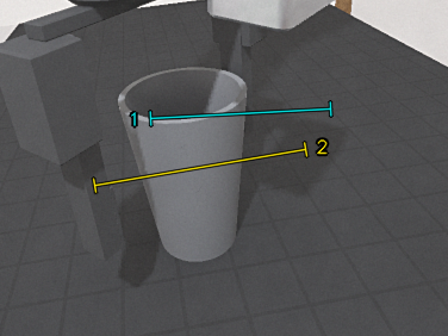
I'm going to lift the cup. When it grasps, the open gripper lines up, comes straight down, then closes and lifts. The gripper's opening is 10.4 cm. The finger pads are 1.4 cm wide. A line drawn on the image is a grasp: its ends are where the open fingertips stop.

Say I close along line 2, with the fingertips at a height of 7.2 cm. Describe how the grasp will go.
A finger catches its edge, and pushes it aside.
